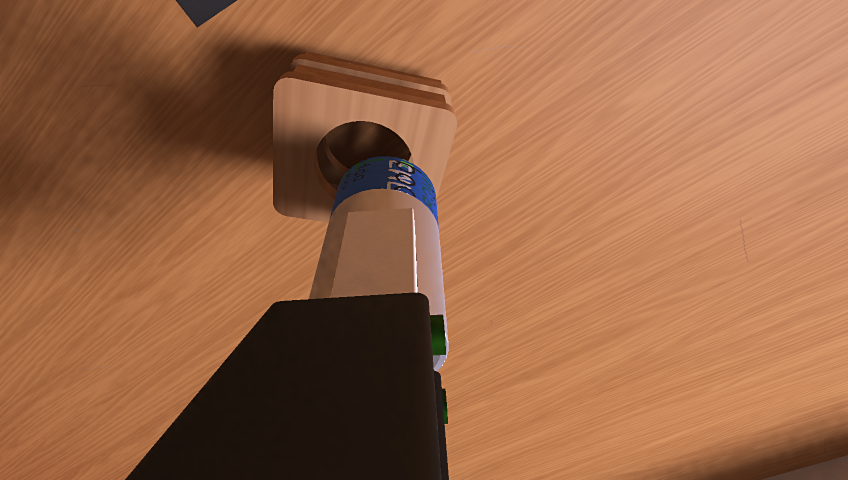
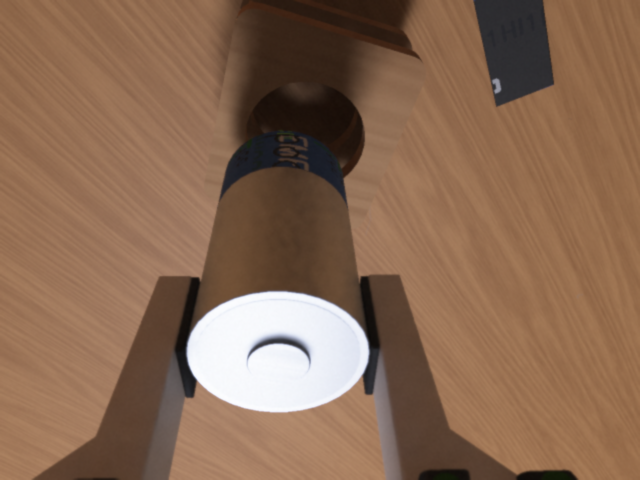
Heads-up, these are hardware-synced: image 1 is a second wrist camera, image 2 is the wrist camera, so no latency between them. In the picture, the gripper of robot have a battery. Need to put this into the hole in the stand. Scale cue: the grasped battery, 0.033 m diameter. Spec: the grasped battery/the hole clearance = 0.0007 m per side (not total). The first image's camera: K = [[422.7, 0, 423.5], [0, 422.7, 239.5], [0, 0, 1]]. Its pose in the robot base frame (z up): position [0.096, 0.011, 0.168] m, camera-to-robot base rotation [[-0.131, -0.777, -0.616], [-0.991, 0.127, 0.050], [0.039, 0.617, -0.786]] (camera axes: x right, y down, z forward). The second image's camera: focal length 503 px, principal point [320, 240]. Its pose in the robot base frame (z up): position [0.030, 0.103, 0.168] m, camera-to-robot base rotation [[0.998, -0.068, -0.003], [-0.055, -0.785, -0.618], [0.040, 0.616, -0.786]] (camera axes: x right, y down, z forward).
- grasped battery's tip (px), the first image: [386, 200]
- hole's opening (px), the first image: [364, 168]
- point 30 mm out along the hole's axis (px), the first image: [357, 218]
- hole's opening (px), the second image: [305, 140]
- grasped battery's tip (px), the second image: [284, 185]
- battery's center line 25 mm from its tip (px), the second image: [282, 239]
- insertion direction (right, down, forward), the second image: [-0.04, -0.62, 0.79]
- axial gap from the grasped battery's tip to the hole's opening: 1.21 cm
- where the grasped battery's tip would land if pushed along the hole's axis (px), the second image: [285, 163]
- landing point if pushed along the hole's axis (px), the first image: [387, 182]

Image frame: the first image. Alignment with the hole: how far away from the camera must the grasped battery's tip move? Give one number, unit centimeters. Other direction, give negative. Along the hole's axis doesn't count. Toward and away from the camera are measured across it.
-0.43

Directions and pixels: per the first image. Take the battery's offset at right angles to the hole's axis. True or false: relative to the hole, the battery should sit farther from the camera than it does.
False

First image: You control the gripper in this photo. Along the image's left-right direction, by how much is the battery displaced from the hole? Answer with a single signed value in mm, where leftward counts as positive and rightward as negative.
-8.6 mm

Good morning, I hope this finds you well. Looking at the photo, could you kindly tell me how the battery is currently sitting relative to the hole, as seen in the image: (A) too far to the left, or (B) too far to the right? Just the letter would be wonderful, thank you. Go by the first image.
B

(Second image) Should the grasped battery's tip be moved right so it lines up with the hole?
yes
